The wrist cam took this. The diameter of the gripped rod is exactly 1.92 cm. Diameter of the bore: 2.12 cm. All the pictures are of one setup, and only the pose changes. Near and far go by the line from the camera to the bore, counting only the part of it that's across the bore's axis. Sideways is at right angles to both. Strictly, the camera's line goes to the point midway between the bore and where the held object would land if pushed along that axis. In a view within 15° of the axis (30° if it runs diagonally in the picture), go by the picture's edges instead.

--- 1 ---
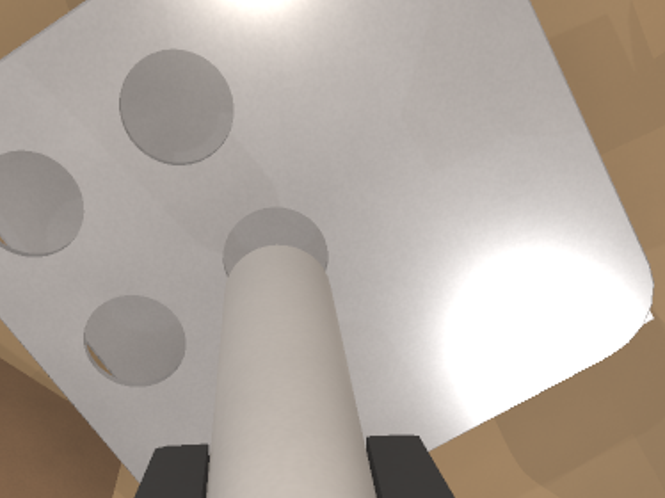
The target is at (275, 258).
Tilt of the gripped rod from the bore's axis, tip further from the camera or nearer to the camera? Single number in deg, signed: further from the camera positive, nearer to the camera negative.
0
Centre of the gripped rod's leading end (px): (278, 295)
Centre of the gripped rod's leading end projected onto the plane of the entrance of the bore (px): (275, 258)

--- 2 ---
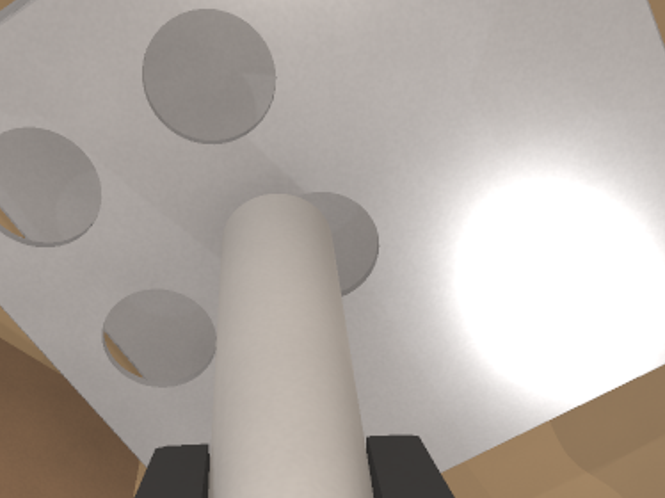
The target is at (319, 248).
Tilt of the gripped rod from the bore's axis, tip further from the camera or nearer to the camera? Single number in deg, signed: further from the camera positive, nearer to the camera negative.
-5
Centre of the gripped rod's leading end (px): (277, 243)
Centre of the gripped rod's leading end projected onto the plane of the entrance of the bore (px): (276, 240)

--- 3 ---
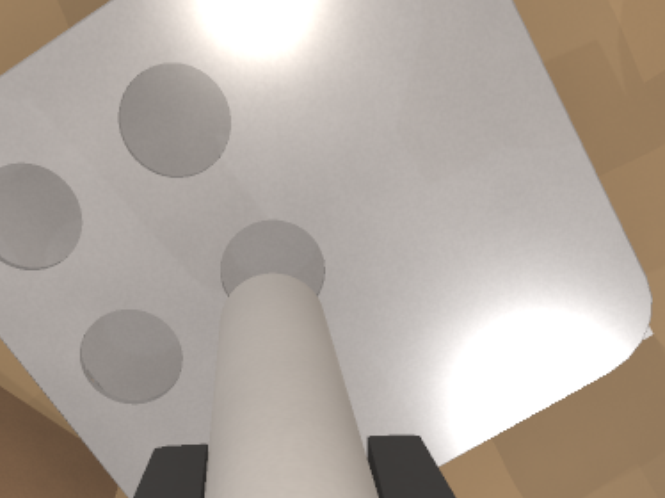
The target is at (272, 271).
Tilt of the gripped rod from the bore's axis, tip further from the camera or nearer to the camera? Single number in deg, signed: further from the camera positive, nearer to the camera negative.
1
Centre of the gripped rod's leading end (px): (272, 324)
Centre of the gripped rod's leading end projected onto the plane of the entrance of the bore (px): (271, 293)

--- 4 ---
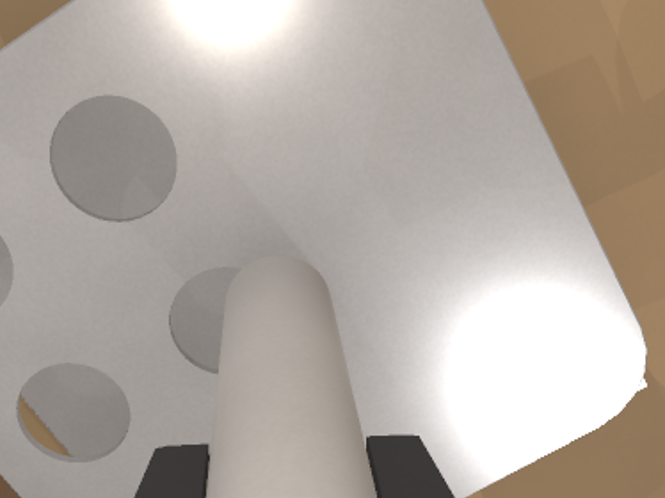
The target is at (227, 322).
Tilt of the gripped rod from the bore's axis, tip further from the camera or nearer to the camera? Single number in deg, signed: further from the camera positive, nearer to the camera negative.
0
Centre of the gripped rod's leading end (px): (278, 306)
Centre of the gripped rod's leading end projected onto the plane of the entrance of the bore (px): (278, 305)

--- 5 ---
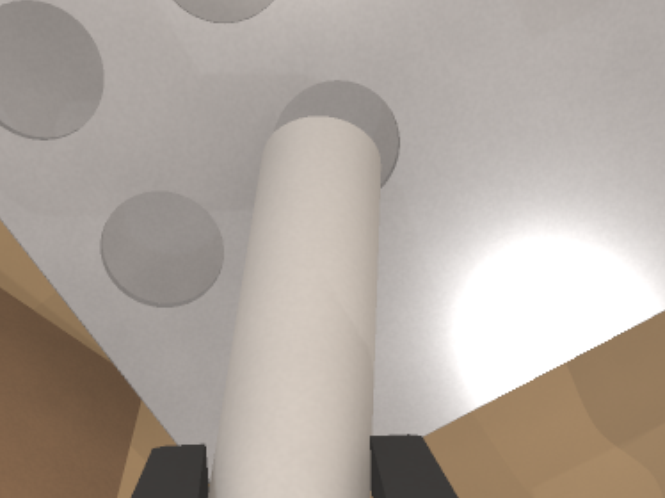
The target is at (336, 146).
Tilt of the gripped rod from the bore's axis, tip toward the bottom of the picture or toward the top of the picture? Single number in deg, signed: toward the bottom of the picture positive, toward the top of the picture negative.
-28
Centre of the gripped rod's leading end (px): (321, 164)
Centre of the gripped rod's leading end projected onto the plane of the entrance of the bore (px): (319, 158)

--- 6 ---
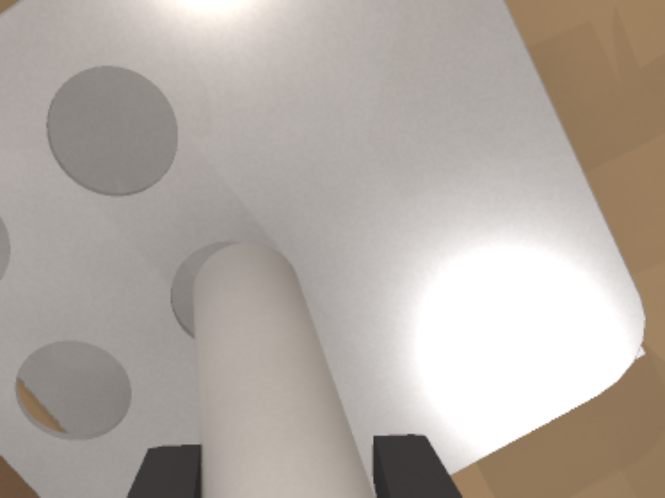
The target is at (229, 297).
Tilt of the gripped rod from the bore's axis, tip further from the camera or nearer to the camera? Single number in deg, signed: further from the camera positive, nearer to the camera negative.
0
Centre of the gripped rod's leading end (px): (246, 293)
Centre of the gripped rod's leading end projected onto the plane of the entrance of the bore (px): (246, 292)

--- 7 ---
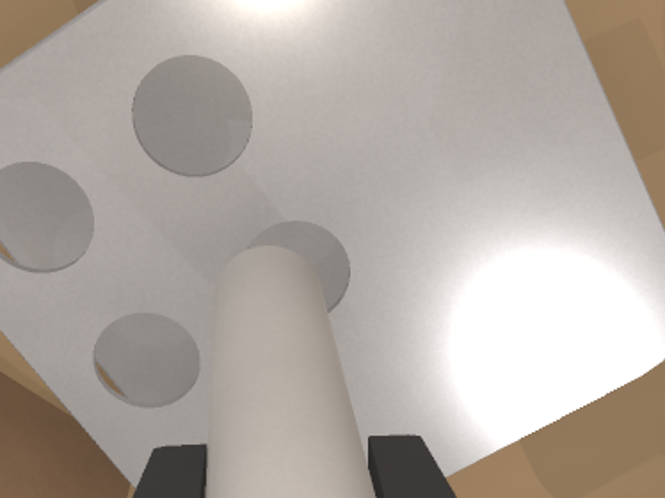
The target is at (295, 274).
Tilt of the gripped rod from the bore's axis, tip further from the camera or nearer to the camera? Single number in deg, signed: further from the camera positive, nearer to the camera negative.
0
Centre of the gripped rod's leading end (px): (268, 296)
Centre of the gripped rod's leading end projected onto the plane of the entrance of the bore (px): (267, 275)

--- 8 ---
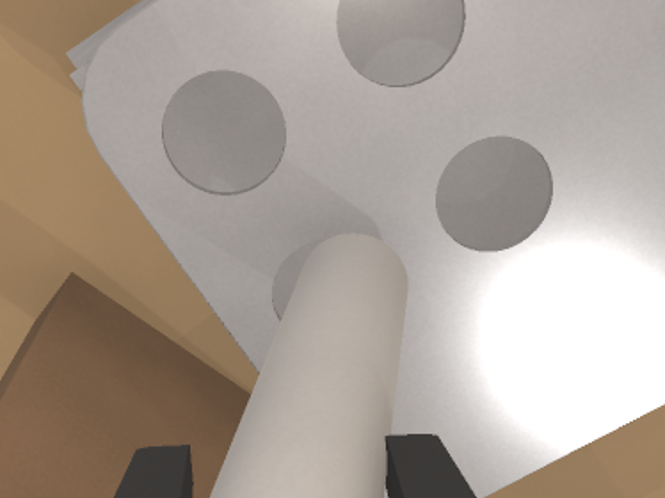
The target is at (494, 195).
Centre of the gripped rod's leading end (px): (354, 284)
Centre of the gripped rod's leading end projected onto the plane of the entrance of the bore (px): (350, 273)
